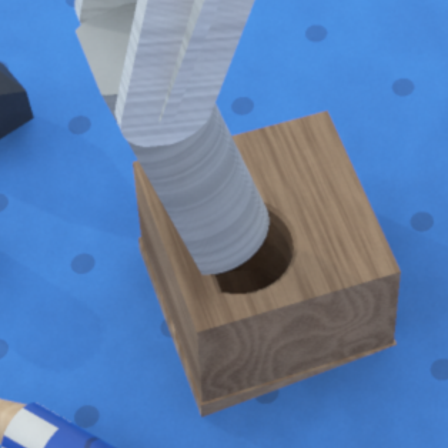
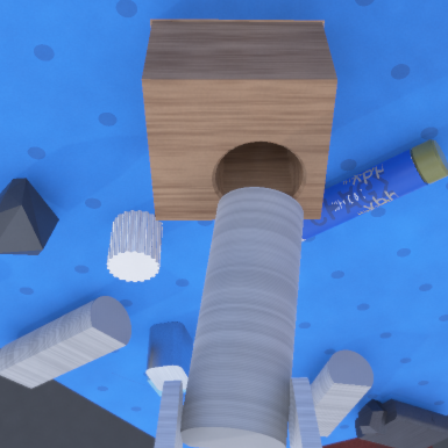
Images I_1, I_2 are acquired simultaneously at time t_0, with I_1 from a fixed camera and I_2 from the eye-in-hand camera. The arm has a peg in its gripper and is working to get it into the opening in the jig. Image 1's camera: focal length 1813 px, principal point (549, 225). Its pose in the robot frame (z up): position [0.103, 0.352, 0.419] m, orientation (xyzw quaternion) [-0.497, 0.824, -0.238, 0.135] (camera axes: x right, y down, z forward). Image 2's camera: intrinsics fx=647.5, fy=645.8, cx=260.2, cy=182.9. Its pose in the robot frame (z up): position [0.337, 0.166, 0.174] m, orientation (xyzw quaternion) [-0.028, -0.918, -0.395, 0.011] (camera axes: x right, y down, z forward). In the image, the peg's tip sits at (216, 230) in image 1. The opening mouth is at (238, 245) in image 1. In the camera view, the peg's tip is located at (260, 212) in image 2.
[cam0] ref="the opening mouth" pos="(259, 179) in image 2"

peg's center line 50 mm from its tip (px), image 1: (146, 96)
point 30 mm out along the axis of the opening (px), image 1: (235, 173)
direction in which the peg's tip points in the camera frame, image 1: [0.16, 0.58, 0.80]
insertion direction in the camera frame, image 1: [-0.12, 0.56, 0.82]
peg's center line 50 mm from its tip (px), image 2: (240, 377)
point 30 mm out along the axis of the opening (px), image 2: (264, 250)
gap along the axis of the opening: 9.3 mm
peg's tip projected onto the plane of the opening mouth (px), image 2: (259, 192)
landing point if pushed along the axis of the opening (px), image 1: (218, 251)

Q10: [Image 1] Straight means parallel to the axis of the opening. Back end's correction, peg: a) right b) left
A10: a

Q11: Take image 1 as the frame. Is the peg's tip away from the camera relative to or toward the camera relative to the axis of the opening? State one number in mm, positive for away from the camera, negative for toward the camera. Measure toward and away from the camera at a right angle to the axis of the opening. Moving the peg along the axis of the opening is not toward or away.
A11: -1.5

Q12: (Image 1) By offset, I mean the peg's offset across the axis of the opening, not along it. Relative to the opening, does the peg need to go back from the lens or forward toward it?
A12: Back from the lens, 1.5 mm.

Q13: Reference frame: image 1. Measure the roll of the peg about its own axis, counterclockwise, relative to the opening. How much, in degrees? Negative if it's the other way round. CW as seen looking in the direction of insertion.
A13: 1

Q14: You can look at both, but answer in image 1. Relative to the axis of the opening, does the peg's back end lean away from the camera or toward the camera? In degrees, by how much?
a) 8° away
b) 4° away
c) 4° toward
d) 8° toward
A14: b

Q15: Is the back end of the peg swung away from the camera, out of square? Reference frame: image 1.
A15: Yes
